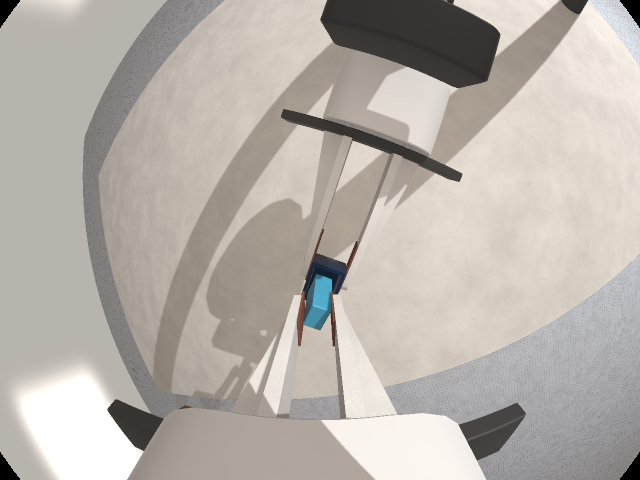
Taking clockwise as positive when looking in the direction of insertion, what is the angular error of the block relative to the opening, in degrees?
4°
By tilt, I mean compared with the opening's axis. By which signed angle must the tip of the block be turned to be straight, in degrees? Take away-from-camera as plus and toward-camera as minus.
+10°
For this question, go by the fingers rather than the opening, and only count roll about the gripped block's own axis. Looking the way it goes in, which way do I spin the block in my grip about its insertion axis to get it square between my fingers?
Counterclockwise
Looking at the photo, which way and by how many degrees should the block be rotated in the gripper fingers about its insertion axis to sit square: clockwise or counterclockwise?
counterclockwise, 22°
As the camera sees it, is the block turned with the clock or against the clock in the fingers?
with
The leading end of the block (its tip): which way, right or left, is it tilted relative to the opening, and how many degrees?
Left, 5°
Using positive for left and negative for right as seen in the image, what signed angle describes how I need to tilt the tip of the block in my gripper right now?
-5°
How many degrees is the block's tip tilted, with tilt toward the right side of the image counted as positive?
-5°
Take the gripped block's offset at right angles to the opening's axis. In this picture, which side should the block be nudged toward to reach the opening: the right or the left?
It should be nudged toward the right.
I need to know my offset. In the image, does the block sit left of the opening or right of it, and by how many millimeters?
Left of it, 1.9 mm
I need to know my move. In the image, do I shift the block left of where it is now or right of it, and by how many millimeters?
Right of it, 1.9 mm
